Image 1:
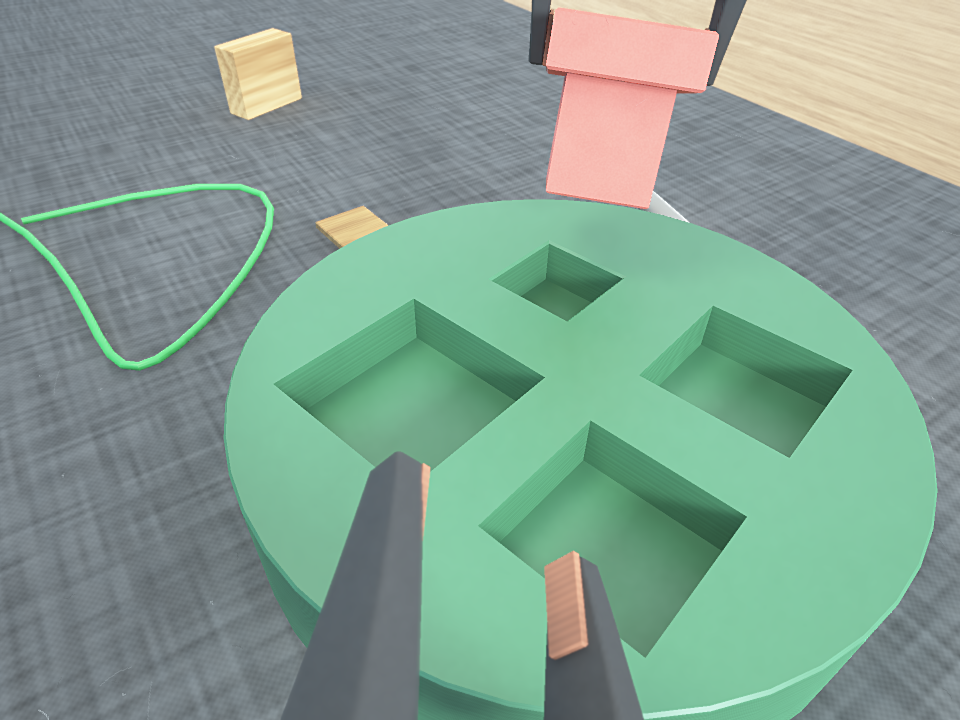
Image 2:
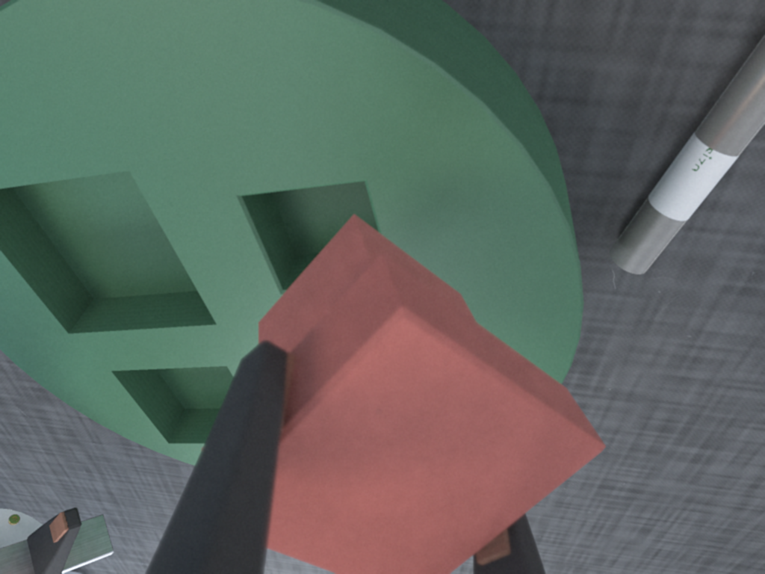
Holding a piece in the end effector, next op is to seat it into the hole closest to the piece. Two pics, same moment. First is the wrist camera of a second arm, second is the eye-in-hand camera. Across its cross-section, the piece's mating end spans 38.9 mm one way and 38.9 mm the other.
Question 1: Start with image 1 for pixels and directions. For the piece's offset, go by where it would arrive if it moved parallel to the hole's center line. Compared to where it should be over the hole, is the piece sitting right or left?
right
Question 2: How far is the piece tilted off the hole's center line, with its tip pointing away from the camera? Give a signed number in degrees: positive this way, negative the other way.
-21
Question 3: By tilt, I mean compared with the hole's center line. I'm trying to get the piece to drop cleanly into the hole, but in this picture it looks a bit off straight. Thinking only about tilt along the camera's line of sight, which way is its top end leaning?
Away from the camera
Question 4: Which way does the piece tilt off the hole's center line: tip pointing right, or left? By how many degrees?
left, 4°
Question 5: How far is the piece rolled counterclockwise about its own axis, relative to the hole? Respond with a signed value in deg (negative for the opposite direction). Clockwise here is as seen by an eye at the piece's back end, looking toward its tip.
+35
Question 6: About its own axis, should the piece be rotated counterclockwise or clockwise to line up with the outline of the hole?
clockwise
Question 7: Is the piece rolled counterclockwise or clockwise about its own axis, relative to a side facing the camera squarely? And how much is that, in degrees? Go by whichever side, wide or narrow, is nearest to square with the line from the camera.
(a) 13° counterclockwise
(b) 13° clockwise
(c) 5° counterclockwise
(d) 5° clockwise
c
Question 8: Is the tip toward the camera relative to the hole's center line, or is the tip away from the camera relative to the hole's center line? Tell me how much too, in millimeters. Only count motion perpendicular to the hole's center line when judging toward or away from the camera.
away, 16.2 mm
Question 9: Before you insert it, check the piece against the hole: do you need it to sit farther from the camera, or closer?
Closer
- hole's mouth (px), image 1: [557, 277]
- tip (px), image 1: [593, 194]
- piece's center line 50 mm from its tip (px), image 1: [621, 59]
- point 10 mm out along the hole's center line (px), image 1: [559, 257]
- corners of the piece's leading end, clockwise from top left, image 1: [547, 181], [633, 195], [645, 209], [547, 193]
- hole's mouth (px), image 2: [319, 242]
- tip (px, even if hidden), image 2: [361, 306]
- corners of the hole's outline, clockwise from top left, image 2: [240, 197], [364, 182], [391, 283], [282, 292]
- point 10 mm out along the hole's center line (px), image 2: [312, 262]
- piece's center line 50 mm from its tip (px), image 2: [398, 442]
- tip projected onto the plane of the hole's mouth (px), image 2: [377, 236]
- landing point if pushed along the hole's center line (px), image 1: [584, 258]
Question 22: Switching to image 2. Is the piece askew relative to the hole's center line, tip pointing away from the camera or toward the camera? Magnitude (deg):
away, 16°
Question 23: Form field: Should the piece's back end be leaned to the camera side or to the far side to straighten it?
The back end should be leaned 16° to the far side.
